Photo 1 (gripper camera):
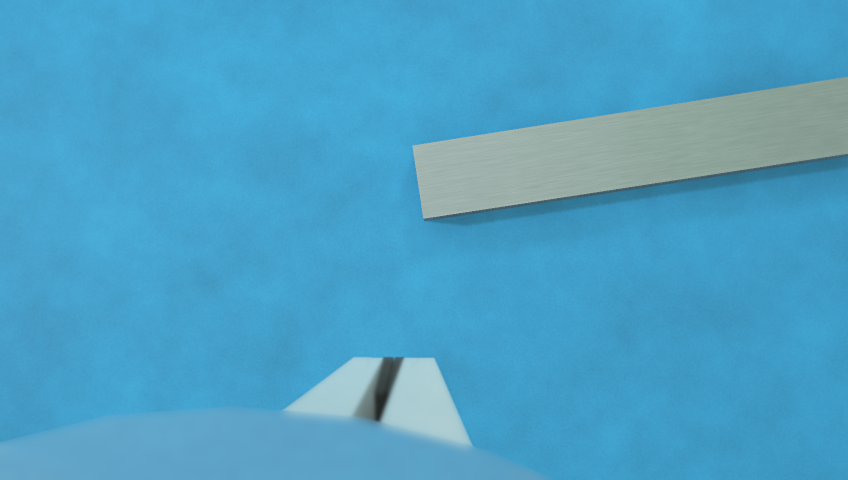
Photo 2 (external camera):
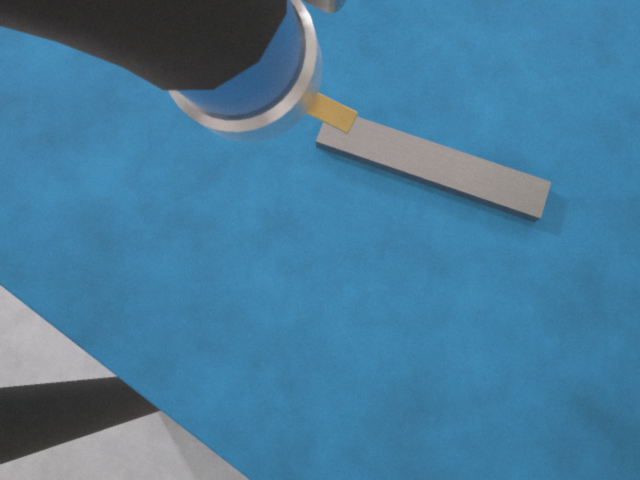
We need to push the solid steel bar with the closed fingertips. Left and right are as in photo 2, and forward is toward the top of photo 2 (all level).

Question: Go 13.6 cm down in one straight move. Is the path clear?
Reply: Yes
